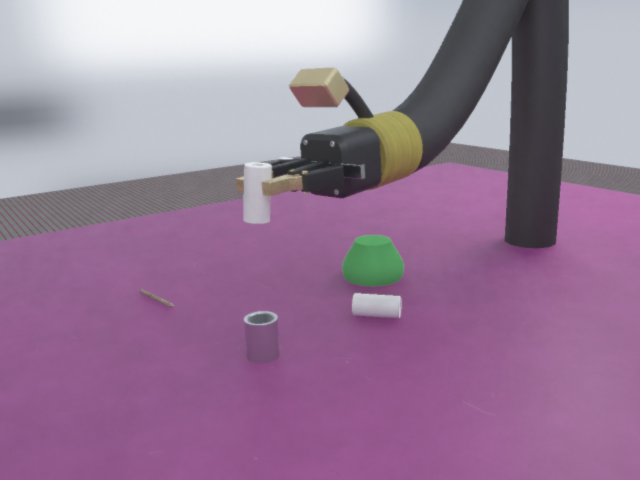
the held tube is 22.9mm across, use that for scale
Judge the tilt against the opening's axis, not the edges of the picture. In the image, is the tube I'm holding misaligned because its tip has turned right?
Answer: No

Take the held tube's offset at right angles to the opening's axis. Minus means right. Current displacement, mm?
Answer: -1.8 mm
